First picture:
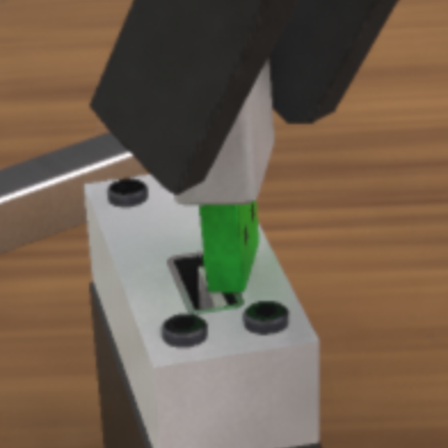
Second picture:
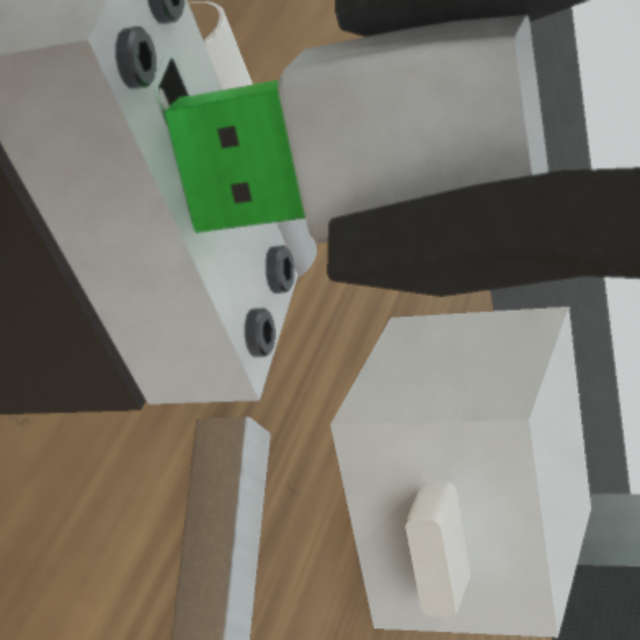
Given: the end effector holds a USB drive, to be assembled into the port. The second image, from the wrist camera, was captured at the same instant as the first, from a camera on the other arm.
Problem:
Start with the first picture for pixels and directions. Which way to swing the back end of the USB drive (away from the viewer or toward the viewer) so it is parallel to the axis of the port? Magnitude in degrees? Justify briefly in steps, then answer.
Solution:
If it were straight, the USB drive would be seen about 61° from end-on
It's seen about 61° from end-on
Its back end leans 61 - 61 = 0°
So: 0°
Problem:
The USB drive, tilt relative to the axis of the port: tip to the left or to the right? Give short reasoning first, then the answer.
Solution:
Tip at (234, 267)
10 mm back along its center line: (226, 189)
If it were straight, that would be at (231, 188)
The difference has a component of 4.7 px to the left
At about 8.75 px/mm, that's 4.7 / 8.75 = 0.5 mm
Its back end leans asin(0.5 / 10) = 3° that way, so its tip points to the right
So: Right
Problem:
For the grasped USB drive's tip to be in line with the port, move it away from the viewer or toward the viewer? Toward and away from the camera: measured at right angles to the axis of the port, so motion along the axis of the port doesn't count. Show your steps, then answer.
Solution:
The first picture: tip at (234, 267), port at (204, 281)
The second picture: tip at (186, 166), port at (187, 126)
Let g be the gap along the axis, d the offset away from the first picture's camera, and s the offset to the right in the first picture
s ≈ 3.5 mm
In the first picture it looks 1.4 mm out along the axis: 0.87 g + 0.48 d = 1.4
In the second picture it looks 3.6 mm across the axis (down is positive): 0.91 d + 0.42 s = 3.6
Solving: g = 0.3 mm, d = 2.3 mm
So: Toward
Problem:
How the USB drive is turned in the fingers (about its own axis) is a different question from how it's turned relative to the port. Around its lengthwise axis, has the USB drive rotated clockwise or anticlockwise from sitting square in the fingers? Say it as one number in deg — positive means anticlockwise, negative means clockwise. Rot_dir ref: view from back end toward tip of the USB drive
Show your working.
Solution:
Across its tip, its midline runs from (215, 267) to (252, 267)
Square in the fingers, that would run from (219, 262) to (248, 272)
So it's rolled about 32° anticlockwise
So: 32
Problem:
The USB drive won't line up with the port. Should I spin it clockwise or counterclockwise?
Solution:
Spin it 22° counterclockwise.
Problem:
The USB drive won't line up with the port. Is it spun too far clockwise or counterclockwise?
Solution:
It's spun 22° too far clockwise.
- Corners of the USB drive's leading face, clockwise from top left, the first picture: (223, 242), (260, 241), (245, 293), (207, 294)
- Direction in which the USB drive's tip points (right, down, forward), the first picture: [0.13, 0.74, 0.66]
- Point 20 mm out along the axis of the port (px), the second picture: (390, 98)
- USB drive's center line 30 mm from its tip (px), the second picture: (507, 115)
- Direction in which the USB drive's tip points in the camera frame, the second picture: [-0.90, 0.04, 0.43]
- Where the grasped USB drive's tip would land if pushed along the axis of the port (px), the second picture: (182, 166)
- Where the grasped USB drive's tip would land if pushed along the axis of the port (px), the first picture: (234, 270)
